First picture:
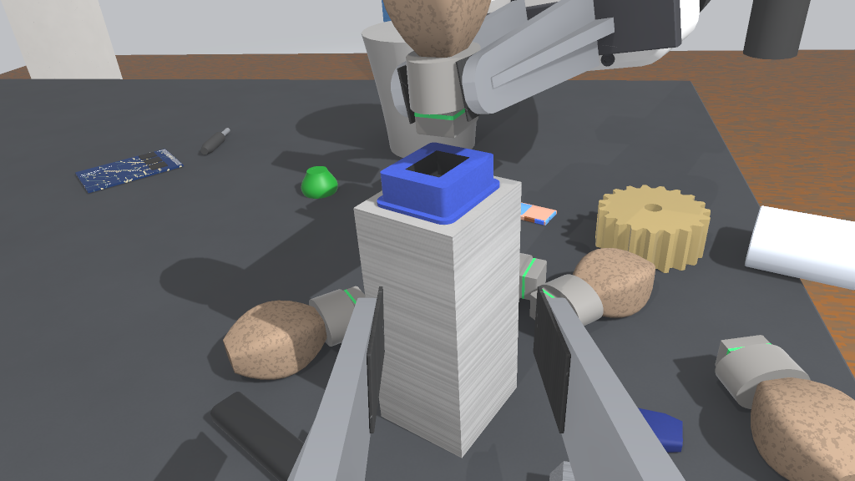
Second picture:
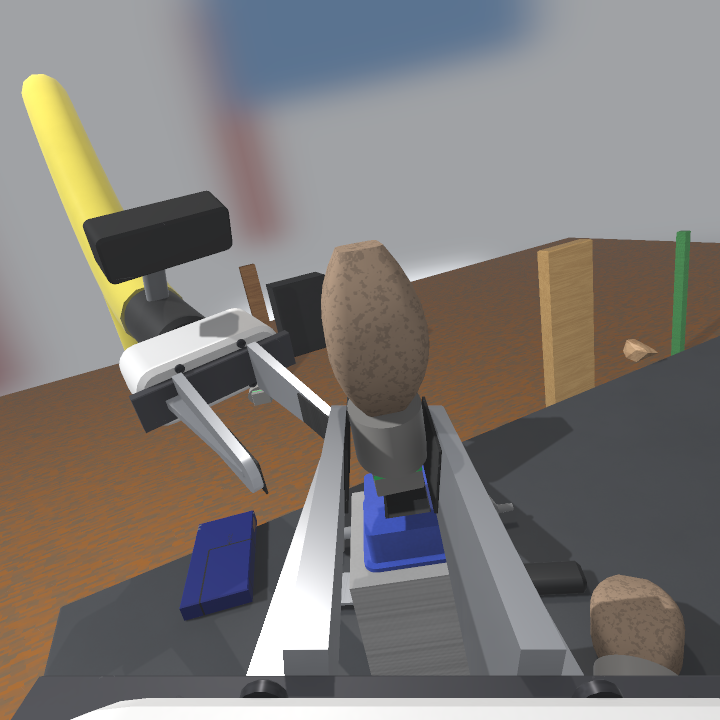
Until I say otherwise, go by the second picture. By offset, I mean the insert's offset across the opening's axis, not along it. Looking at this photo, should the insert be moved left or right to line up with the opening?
It should be moved right.
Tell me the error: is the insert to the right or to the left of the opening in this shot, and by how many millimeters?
To the left, 1.7 millimeters
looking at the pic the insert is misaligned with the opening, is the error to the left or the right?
to the left
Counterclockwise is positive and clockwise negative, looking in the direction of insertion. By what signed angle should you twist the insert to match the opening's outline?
-7°
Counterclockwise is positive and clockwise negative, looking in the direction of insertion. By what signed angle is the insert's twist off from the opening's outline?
+7°
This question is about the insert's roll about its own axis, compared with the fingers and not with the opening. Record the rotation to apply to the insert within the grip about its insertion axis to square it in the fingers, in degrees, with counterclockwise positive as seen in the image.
-7°
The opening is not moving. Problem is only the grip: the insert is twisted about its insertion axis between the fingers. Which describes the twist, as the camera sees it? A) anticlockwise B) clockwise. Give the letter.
A
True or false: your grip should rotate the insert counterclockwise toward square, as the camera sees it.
False
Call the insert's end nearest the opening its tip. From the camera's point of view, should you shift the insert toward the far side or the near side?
The far side
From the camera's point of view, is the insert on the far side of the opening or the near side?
The near side
